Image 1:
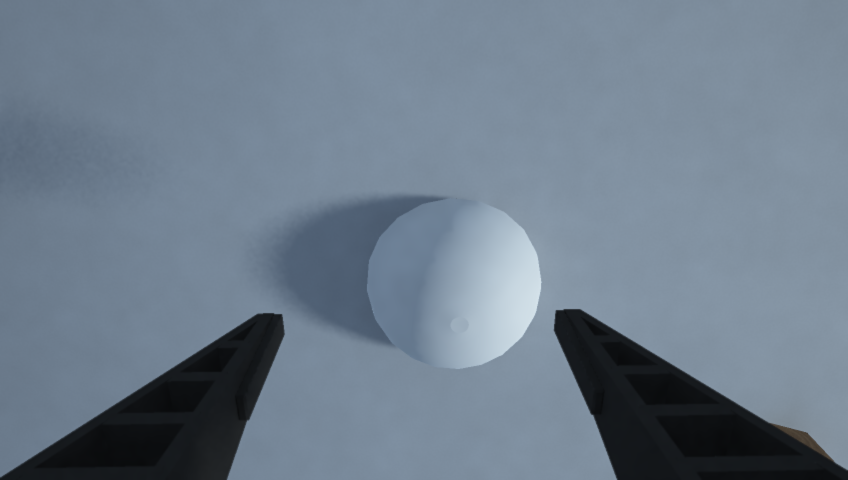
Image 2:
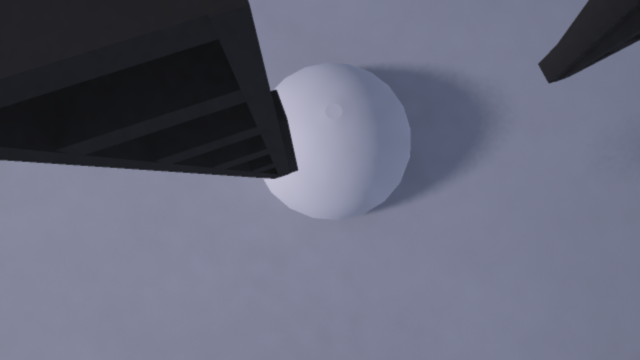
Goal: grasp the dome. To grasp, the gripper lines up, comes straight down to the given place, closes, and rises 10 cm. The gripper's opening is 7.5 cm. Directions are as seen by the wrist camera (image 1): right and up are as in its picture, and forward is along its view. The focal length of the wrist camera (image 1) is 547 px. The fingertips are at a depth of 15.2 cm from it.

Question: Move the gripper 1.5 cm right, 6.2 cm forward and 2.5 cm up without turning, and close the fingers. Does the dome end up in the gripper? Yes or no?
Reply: No
